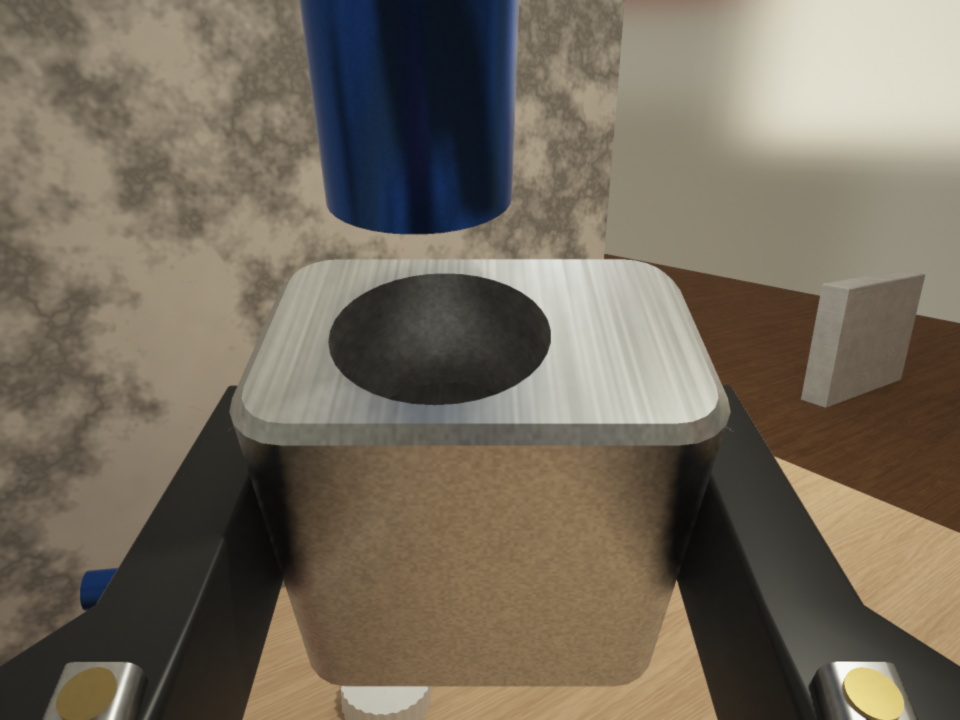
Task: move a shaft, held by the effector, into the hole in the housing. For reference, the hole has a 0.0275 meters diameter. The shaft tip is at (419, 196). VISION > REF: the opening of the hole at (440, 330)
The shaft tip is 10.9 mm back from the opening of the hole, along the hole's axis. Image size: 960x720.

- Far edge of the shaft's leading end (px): (418, 165)
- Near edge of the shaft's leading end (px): (421, 234)
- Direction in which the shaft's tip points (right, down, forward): [-0.01, 0.82, 0.57]
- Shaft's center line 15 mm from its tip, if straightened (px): (412, 77)
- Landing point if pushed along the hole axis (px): (424, 267)
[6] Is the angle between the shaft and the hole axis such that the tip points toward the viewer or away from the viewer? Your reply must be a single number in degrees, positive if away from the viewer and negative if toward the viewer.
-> -3
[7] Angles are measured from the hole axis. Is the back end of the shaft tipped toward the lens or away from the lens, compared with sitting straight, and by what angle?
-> Away from the lens, 3°
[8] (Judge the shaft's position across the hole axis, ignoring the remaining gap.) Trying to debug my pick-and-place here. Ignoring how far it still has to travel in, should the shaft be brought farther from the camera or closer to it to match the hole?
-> Closer
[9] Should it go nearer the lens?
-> Yes
